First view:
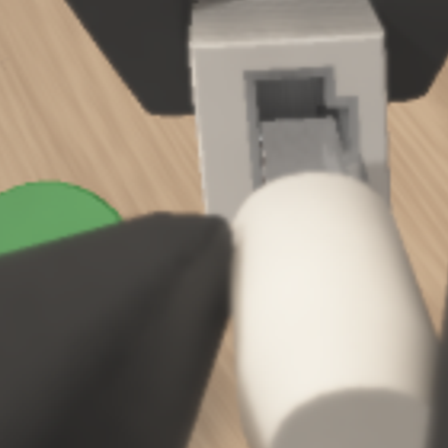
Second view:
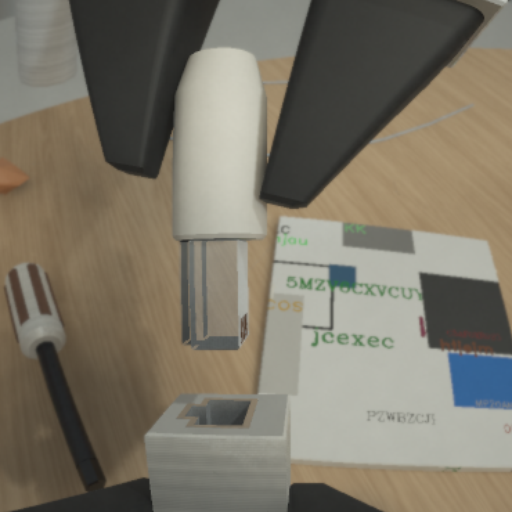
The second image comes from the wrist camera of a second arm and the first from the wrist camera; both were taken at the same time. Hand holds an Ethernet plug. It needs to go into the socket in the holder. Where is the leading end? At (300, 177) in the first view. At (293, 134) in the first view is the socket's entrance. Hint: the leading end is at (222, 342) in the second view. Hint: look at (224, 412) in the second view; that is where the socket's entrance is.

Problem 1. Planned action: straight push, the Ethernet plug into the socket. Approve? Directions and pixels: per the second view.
Yes. It's lined up and straight, so push it straight in.
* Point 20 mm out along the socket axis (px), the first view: (308, 221)
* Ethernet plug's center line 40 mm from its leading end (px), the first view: (353, 440)
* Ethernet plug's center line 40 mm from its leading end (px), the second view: (222, 75)
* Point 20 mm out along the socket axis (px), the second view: (220, 279)
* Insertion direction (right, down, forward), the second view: [0.00, 0.99, 0.16]
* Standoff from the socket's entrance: 11 mm
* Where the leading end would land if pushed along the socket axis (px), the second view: (224, 412)
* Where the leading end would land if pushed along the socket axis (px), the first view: (293, 134)
